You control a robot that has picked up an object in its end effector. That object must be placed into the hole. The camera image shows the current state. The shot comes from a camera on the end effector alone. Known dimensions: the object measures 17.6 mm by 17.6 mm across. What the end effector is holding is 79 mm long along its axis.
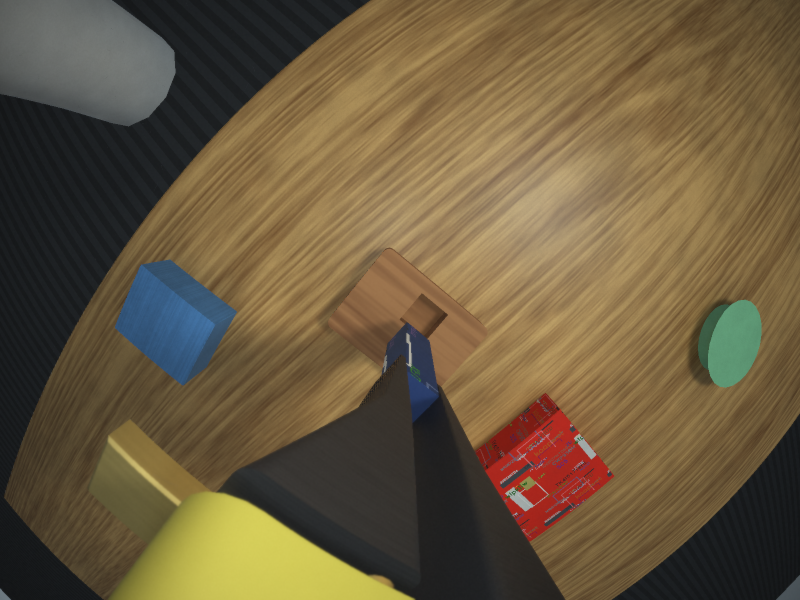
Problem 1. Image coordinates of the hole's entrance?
(423, 317)
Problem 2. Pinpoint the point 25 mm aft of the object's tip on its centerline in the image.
(408, 355)
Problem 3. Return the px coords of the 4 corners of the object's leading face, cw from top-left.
(407, 321), (429, 340), (409, 362), (387, 343)
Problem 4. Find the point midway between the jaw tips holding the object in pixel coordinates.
(408, 383)
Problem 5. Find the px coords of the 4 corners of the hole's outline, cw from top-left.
(421, 293), (448, 314), (425, 340), (399, 319)
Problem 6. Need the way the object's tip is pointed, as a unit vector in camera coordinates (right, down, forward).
[0.02, -0.18, 0.98]
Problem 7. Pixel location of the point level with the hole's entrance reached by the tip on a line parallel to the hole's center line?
(407, 335)
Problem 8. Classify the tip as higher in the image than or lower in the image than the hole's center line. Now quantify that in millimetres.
12 mm lower
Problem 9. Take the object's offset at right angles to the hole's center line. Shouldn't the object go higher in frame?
Yes
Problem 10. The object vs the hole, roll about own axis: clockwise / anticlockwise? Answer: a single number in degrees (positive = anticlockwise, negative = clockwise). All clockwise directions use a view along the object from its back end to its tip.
-1.3
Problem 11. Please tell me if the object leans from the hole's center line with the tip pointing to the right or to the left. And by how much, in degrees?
2.4° right
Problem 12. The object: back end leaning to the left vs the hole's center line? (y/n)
yes
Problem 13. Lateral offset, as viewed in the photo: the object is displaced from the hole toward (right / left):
Left
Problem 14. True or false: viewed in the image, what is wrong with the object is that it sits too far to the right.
False
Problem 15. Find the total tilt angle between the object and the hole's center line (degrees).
2.4
